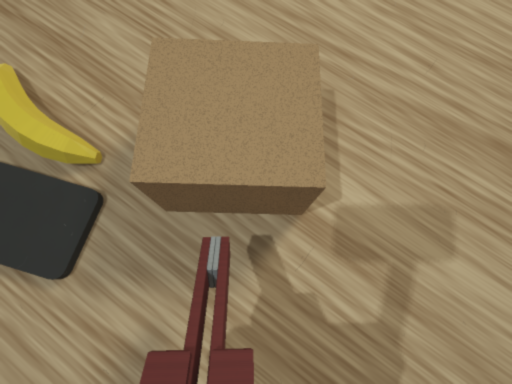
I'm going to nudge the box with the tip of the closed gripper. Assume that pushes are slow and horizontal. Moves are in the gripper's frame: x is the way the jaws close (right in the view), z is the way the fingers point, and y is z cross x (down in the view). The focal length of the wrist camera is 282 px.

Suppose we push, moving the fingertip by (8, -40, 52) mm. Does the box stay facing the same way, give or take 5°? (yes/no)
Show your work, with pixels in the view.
The push goes from (217, 245) to (232, 134).
In the view, it goes mostly up.
The center of mass is at (235, 135). Projected to the push's height, it's at (233, 115).
The push's line passes through the center of mass.
Pushing up, through the center of mass, slides it with almost no turn.
Answer: yes

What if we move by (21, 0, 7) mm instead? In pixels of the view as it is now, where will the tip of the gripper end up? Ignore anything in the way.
(256, 236)

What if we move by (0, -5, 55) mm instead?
(223, 180)

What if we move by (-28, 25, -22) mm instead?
(161, 312)

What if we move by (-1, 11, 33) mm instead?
(220, 219)

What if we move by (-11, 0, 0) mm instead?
(195, 245)

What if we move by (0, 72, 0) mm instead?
(224, 319)

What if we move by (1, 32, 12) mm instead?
(223, 267)
